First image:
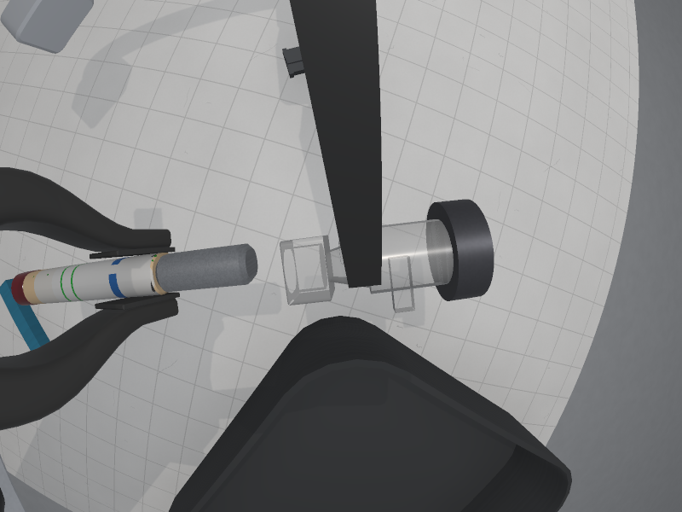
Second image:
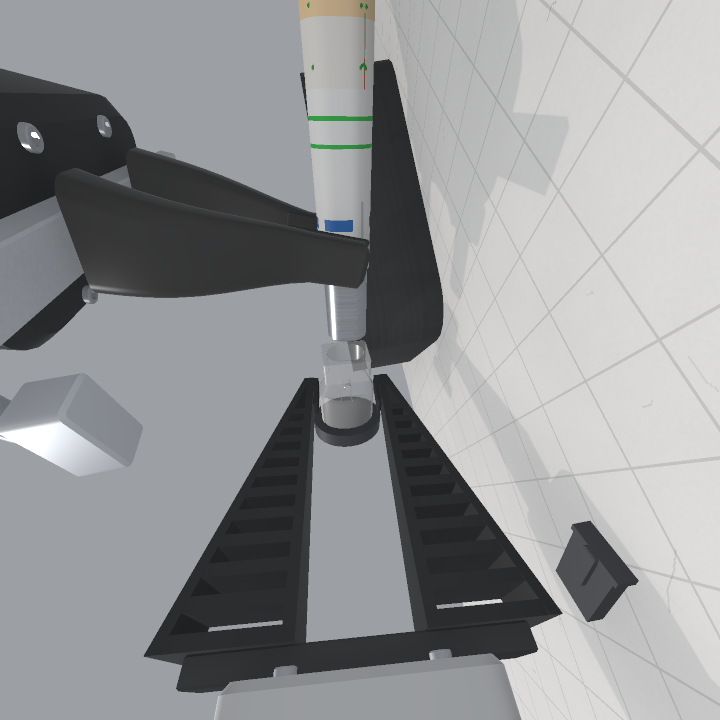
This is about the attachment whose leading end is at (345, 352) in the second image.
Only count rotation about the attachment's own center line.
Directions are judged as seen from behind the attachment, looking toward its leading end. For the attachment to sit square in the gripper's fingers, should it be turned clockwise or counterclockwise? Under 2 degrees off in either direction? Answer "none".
counterclockwise
